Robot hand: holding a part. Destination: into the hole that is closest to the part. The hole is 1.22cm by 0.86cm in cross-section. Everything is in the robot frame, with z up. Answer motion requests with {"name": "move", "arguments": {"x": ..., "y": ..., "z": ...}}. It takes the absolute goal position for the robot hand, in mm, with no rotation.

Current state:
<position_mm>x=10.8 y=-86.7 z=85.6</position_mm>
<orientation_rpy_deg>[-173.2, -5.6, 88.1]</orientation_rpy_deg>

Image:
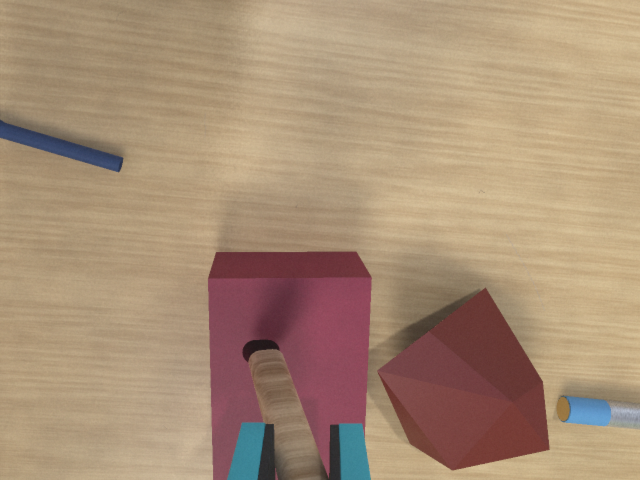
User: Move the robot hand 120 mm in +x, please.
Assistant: {"name": "move", "arguments": {"x": 130.8, "y": -86.7, "z": 85.6}}
